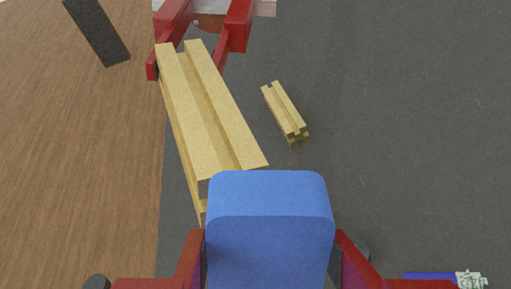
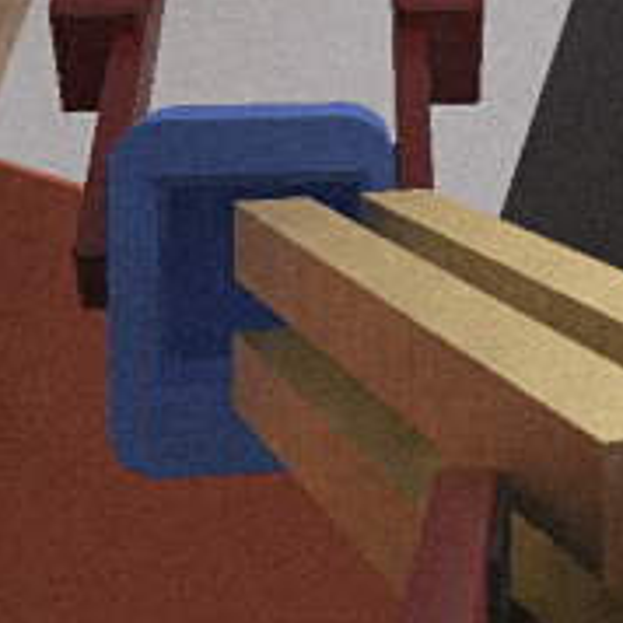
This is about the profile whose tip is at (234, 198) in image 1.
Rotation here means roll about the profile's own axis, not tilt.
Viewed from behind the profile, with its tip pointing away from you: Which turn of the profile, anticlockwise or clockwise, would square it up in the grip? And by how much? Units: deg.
0 degrees

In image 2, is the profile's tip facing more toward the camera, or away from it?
Away

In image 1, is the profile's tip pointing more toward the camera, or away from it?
Toward
